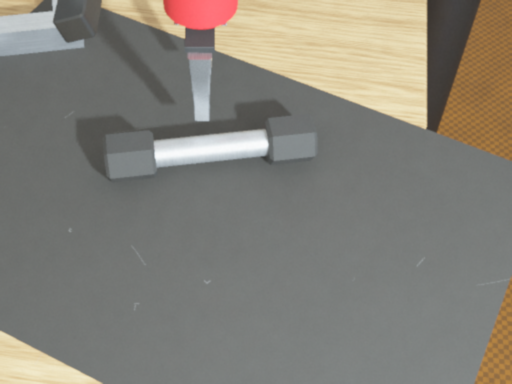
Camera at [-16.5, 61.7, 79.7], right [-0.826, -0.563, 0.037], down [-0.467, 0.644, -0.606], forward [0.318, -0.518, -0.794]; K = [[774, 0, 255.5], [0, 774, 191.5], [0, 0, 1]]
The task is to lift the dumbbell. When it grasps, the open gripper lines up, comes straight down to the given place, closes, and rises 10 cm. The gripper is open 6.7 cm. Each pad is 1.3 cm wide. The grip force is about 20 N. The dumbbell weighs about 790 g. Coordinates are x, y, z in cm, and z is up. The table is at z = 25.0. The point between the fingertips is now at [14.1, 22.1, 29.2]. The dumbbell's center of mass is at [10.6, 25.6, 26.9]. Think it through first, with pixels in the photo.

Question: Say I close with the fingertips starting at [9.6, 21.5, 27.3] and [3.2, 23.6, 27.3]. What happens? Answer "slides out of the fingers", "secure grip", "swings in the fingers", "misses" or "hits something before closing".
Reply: Open fingertips: [246, 122] and [293, 168]
Their height above the table: 2.3 cm
Way in: clear.
The fingers overlap it by 1.6 cm from their tips.
They meet a corner or a slope.
That's too steep for friction to hold.
Answer: slides out of the fingers
